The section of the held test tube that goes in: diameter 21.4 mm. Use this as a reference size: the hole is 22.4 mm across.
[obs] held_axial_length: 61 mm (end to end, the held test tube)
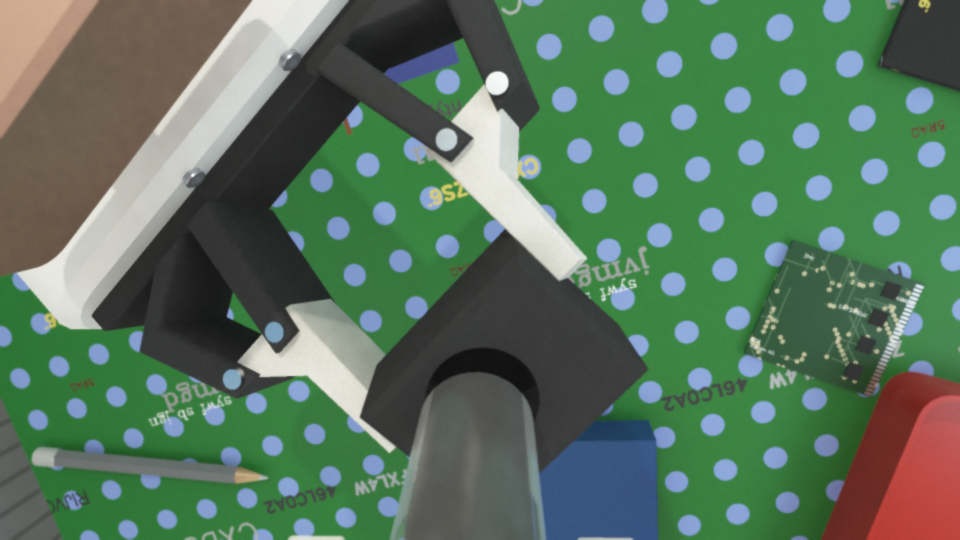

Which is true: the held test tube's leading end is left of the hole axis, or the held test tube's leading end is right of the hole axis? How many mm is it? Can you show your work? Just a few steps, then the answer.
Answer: Tip at (476,422), hole at (482,401)
Gap along the axis ≈ 3.9 mm
Pushed straight in, it lands at (476,412)
Its miss has a component of 6.6 px left
Scale that way ≈ 5.12 px/mm
Offset = 6.6 / 5.12 = 1.3 mm
Answer: left, 1.3 mm
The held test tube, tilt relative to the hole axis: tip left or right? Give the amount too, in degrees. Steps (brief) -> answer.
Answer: Tip at (476,422)
30 mm back along its center line: (470,520)
If it were straight, that would be at (480,520)
The difference has a component of 9.9 px left
At about 6.86 px/mm, that's 9.9 / 6.86 = 1.4 mm
Its tail end leans asin(1.4 / 30) = 3° that way, so its tip points right
Answer: right, 3 degrees
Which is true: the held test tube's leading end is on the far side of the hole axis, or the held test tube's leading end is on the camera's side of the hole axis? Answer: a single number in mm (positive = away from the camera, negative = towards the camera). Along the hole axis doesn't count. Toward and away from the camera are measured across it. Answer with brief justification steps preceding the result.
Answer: Tip at (476,422), hole at (482,401)
Gap along the axis ≈ 3.9 mm
Pushed straight in, it lands at (476,412)
Its miss has a component of 11.0 px away from the camera
Scale that way ≈ 4.68 px/mm
Offset = 11.0 / 4.68 = 2.4 mm
Answer: 2.4
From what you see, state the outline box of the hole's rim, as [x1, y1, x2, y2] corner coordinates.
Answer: [425, 347, 539, 452]
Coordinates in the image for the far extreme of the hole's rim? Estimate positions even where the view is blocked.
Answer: (484,452)
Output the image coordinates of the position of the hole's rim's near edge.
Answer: (479,347)
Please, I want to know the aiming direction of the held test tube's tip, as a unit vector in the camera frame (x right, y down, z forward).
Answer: [0.03, -0.25, 0.97]
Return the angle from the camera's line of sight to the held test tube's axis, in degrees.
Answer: 28 degrees
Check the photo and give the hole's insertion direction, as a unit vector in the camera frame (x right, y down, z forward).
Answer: [-0.02, -0.25, 0.97]
